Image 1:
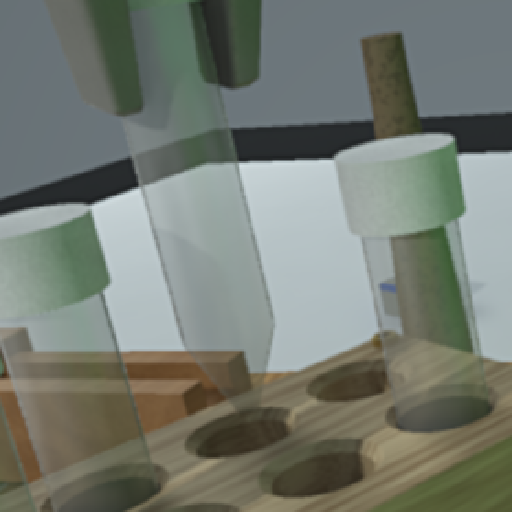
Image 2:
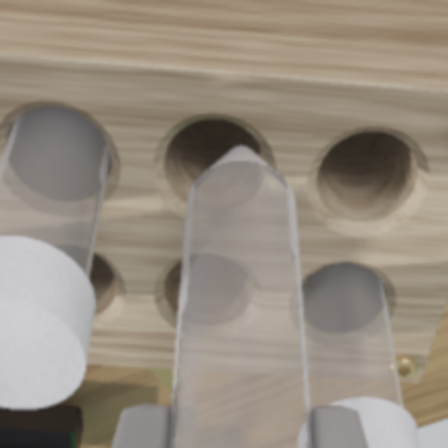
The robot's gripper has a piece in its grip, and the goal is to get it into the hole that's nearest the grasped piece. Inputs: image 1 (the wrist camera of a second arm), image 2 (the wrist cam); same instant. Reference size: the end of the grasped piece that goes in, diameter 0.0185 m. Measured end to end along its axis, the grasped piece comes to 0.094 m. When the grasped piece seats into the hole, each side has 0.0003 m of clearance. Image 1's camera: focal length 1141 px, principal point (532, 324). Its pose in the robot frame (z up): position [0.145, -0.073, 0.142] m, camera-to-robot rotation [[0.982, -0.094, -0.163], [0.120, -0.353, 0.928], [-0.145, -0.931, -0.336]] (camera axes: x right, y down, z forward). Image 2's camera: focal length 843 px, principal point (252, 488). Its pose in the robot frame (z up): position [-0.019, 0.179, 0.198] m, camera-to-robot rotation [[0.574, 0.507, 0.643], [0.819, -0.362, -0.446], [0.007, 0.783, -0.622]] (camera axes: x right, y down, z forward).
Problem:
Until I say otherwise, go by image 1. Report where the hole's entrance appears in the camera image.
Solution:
(242, 431)
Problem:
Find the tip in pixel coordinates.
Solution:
(248, 407)
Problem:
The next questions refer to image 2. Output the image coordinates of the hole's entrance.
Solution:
(214, 173)
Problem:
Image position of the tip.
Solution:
(241, 158)
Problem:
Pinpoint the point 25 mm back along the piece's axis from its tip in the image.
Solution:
(241, 241)
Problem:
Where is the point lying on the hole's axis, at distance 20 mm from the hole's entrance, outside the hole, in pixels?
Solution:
(212, 237)
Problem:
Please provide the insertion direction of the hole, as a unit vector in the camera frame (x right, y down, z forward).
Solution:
[-0.01, -0.78, 0.62]
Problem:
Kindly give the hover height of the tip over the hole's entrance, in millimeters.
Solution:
2.3 mm
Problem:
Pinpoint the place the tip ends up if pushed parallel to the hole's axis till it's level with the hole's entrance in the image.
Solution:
(241, 151)
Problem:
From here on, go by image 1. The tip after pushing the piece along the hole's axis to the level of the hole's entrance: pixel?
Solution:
(250, 417)
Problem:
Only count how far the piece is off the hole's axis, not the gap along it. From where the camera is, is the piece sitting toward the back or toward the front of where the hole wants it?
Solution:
back
